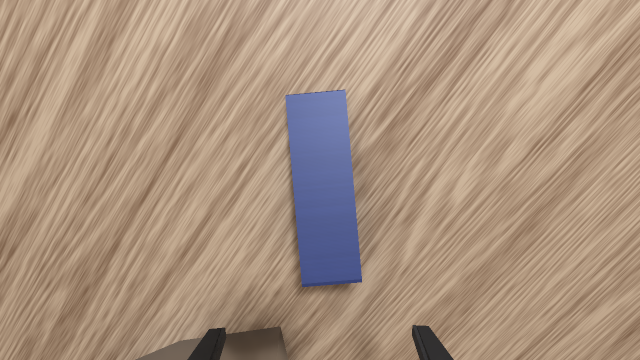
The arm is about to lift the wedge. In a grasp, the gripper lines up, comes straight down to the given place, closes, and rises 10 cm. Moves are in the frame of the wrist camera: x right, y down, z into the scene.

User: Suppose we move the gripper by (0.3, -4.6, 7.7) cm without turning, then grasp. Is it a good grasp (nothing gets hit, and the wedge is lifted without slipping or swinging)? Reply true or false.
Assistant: true

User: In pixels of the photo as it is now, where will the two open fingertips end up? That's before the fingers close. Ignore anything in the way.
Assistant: (262, 201) and (387, 200)
